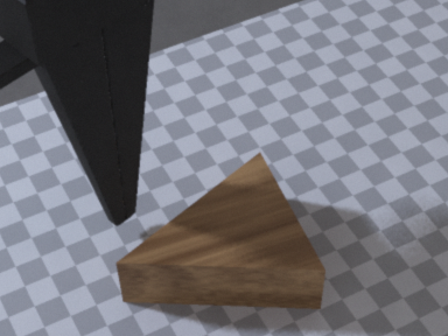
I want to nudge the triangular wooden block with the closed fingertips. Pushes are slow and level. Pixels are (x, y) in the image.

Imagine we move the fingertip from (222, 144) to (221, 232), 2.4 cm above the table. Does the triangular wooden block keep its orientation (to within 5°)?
Yes
